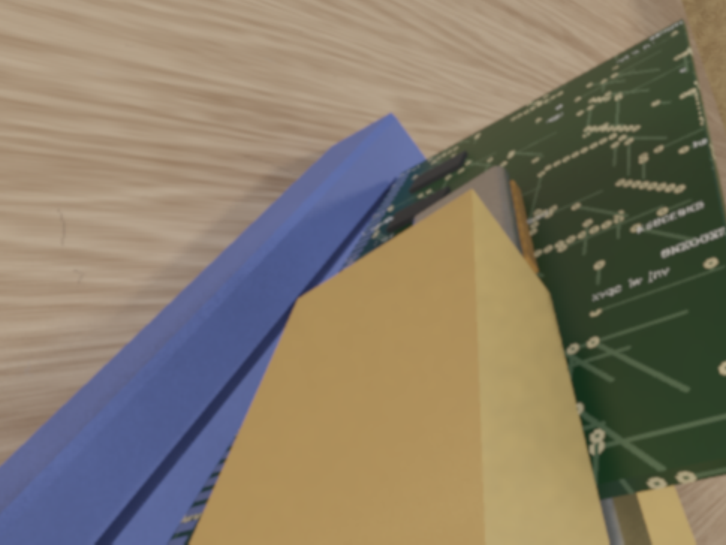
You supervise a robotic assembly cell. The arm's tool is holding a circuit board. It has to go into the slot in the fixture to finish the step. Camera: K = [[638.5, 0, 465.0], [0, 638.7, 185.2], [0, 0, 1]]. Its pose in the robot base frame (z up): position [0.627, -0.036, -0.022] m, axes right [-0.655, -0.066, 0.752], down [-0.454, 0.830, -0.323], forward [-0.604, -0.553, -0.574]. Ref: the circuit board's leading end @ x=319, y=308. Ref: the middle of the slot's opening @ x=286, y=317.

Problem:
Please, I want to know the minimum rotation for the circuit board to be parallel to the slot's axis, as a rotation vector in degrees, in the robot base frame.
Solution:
[-8, 4, 0]

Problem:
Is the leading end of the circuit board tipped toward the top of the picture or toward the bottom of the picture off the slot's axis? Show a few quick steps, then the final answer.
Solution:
Leading end at x=319, y=308
50 mm back along its center line: x=575, y=192
If it were straight, that would be at x=566, y=224
The difference has a component of 28.2 px toward the top of the picture
At about 7.69 px/mm, that's 28.2 / 7.69 = 3.7 mm
Its rear end leans asin(3.7 / 50) = 4° that way, so its leading end points toward the bottom of the picture
Answer: Down

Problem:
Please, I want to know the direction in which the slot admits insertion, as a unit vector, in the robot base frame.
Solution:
[0.00, 0.00, -1.00]

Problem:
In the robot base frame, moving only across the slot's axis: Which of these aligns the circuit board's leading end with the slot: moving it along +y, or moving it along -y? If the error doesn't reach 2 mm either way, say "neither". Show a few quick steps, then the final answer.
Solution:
Move toward the bottom of the picture ≈ -0.4 mm, along [-0.58, 0.82, 0.00]
Move to the far side ≈ -0.2 mm, along [-0.82, -0.58, 0.00]
y: -0.4 × 0.82 + -0.2 × -0.58 = -0.2 mm
Answer: neither

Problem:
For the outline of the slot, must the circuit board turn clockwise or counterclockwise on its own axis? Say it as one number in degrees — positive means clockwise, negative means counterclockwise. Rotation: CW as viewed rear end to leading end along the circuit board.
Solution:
1

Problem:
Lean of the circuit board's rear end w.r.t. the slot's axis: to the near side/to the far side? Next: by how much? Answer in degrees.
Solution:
Far side, 7°

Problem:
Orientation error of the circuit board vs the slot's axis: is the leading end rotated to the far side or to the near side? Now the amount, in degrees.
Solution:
Near side, 7°
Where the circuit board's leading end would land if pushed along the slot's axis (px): x=287, y=319
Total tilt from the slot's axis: 8°
